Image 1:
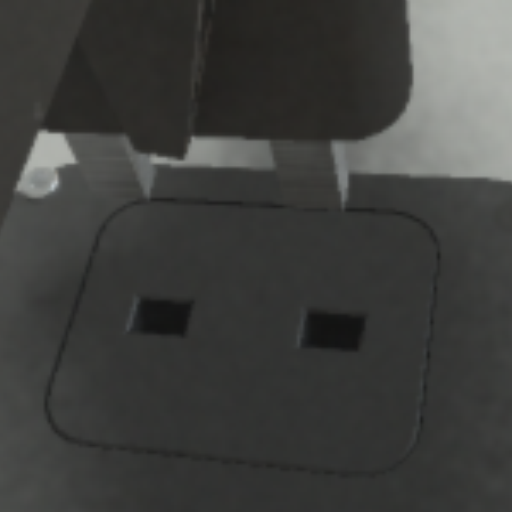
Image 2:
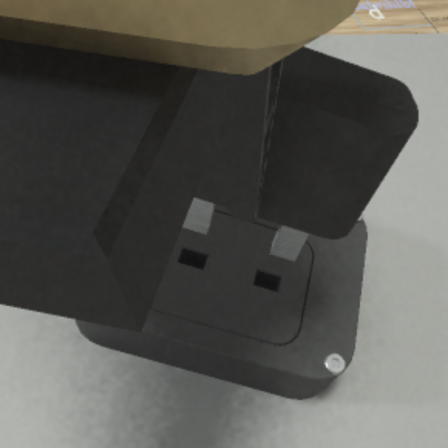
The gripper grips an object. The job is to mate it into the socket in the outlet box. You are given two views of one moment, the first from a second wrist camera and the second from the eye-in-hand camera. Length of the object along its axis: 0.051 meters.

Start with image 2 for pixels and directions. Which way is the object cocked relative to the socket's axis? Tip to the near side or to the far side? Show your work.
If it were straight, the object would be seen about 34° from end-on
It's seen about 36° from end-on
Its top leans 36 - 34 = 2° to the far side, so its tip points to the near side
Answer: near side

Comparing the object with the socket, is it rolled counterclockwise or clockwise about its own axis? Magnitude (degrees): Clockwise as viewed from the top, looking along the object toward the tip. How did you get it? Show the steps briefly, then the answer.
Across its tip, its midline runs from (183, 221) to (295, 256)
Matched to the socket, that would run from (183, 221) to (295, 256)
So it's rolled about 0°
Answer: 0°

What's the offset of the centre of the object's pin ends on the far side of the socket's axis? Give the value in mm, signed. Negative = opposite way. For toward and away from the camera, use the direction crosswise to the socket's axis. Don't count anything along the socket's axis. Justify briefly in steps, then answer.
Image 2: tip at (240, 239), socket at (231, 269)
Image 1: tip at (219, 191), socket at (244, 322)
Let g be the gap along the axis, d the offset away from image 2's camera, and s the offset to the right in image 2
s ≈ -0.2 mm
In image 2 it looks 7.6 mm out along the axis: 0.51 g + 0.86 d = 7.6
In image 1 it looks 14.5 mm out along the axis: 0.54 g - 0.74 d + 0.39 s = 14.5
Solving: g = 21.6 mm, d = -4.0 mm
Answer: -4.0
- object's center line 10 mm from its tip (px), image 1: (200, 134)
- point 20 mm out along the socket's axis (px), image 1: (213, 228)
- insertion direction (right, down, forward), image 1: [0.17, 0.60, 0.78]
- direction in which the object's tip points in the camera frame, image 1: [0.18, 0.57, 0.80]
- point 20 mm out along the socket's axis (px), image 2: (243, 230)
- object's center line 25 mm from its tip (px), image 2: (262, 169)
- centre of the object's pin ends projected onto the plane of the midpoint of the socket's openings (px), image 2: (226, 280)
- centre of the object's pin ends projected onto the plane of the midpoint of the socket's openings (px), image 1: (252, 296)
